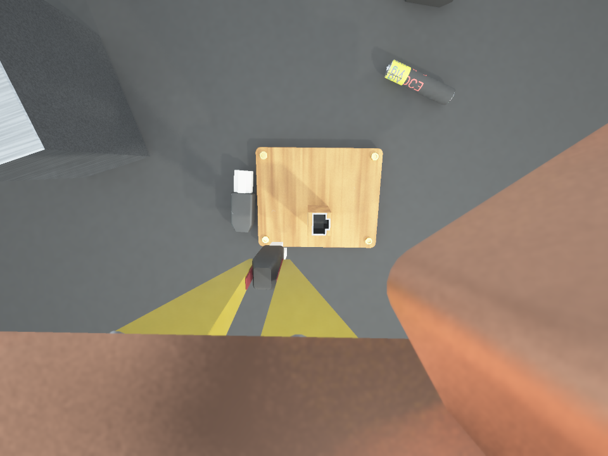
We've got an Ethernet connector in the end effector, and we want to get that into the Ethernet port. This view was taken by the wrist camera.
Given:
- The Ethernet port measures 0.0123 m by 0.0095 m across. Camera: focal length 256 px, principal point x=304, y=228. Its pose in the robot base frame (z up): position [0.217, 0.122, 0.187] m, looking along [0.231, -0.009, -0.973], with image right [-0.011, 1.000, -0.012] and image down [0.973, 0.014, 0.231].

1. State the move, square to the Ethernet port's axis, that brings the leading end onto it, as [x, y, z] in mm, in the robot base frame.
[-15.3, 24.8, 0.0]
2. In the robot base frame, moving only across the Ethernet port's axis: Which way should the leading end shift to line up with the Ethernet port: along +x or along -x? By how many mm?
-x, 15.3 mm
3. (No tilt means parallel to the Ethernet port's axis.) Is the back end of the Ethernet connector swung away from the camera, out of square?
No
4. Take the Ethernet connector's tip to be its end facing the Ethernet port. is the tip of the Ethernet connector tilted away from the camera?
yes
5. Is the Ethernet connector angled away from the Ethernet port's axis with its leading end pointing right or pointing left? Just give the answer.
right
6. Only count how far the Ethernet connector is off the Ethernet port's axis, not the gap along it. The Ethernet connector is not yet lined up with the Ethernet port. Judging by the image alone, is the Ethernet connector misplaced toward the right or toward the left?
Toward the left
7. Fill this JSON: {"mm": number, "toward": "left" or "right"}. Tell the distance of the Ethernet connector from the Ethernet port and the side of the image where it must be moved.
{"mm": 23.0, "toward": "right"}
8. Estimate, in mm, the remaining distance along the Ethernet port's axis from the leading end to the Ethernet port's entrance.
Can't tell exactly when looking along the axis: about 0 to 14 mm. A side view would settle it.
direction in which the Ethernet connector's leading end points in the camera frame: [0.05, -0.19, 0.98]
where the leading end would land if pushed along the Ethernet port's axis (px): x=278, y=247
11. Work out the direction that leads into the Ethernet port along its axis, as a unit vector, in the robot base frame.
[0.00, 0.00, -1.00]
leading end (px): x=277, y=251
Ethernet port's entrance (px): x=319, y=224
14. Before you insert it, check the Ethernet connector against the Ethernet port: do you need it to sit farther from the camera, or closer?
Closer
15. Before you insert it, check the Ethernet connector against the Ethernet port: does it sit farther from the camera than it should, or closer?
Farther
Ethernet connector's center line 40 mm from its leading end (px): x=263, y=276
